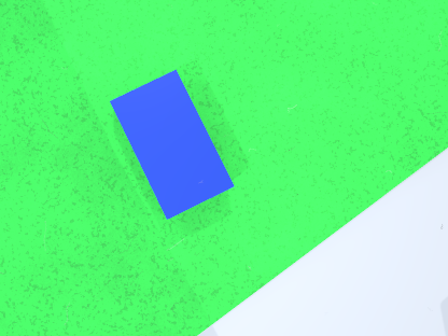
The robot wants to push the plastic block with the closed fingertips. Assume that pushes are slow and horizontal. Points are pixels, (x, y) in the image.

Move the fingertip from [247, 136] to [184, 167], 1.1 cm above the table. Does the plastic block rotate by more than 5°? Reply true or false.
true
